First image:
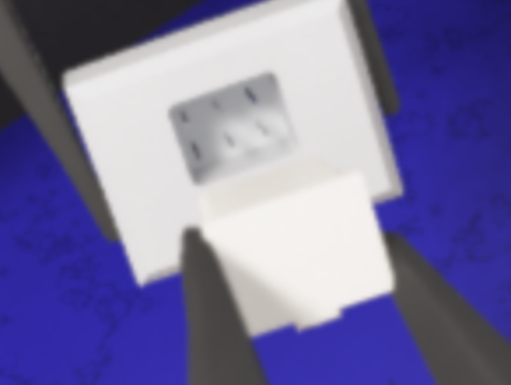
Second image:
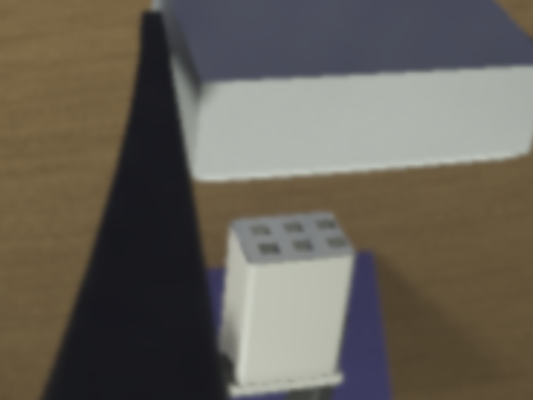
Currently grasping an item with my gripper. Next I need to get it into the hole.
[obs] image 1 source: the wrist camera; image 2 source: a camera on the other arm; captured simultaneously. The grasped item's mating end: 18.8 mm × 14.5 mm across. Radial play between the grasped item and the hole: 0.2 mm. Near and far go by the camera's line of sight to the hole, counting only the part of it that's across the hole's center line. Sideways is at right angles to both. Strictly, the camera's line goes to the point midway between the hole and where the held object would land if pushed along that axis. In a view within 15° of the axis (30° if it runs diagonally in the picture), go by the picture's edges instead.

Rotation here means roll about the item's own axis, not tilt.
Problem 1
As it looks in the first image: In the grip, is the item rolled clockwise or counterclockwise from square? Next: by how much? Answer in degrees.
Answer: Counterclockwise, 21 degrees

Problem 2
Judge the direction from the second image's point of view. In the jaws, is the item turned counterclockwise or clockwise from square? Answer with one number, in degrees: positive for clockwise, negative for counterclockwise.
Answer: 21
